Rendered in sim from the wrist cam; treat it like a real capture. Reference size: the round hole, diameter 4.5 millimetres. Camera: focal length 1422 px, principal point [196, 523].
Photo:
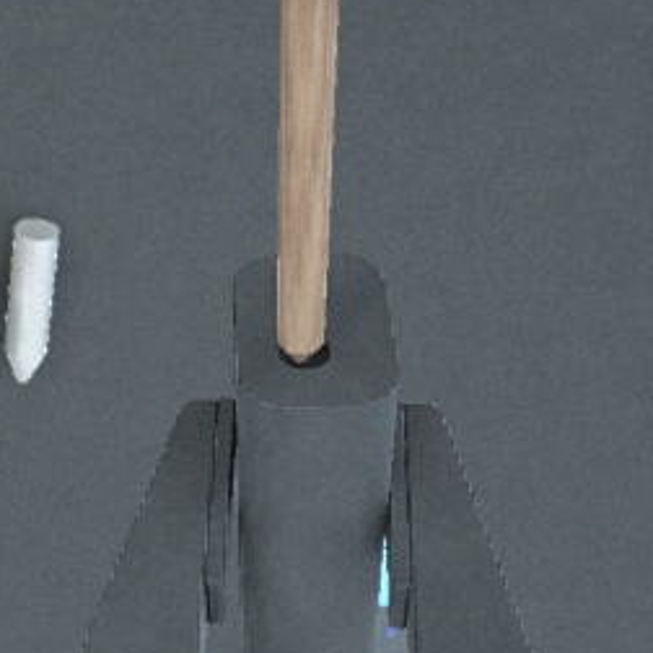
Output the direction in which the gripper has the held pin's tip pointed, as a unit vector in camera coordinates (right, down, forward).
[0.03, 0.66, 0.75]
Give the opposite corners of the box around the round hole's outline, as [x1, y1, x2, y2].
[279, 335, 329, 367]
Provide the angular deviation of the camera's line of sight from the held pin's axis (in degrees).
48°
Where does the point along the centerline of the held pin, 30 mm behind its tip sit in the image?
[307, 57]
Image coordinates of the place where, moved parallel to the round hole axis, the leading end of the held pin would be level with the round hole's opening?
[300, 360]
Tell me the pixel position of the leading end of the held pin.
[300, 359]
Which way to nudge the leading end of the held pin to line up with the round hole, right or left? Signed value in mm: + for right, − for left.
0
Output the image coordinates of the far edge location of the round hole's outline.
[305, 335]
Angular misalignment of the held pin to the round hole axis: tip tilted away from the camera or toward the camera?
away
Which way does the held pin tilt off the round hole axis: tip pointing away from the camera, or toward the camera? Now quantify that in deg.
away, 2°
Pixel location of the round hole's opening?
[304, 351]
